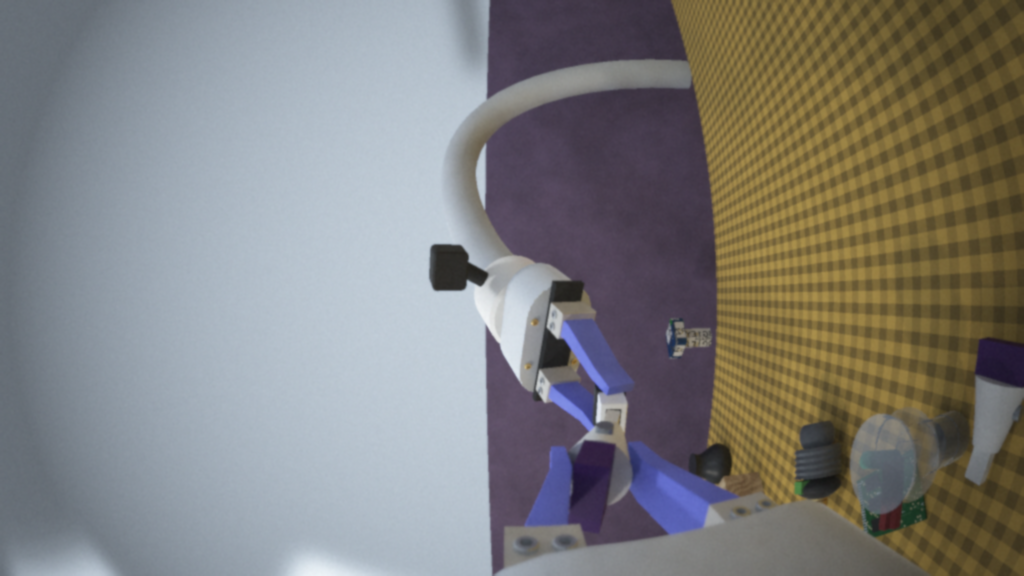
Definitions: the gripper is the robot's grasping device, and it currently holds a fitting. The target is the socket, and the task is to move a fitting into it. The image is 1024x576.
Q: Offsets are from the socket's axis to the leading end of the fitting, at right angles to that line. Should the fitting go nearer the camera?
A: No

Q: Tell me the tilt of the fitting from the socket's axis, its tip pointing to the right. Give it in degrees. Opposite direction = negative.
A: 13

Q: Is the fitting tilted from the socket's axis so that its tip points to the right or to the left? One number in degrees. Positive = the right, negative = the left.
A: 13

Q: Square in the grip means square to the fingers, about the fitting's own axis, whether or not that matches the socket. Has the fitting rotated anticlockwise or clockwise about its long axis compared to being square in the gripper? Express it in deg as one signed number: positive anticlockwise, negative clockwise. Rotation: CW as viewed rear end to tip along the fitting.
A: 1

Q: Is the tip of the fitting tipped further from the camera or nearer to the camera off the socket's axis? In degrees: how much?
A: 1 degree nearer

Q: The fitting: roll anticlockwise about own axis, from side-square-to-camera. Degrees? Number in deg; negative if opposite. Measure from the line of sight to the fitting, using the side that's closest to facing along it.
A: 8
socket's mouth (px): [612, 421]
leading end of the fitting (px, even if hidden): [612, 420]
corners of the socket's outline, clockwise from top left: [606, 409], [620, 410], [618, 431], [604, 431]
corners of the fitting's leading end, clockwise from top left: [607, 409], [620, 410], [617, 430], [605, 429]
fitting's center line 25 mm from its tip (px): [604, 447]
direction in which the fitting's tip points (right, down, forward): [0.37, -0.12, 0.92]
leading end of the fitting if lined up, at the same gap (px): [614, 427]
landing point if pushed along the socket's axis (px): [611, 414]
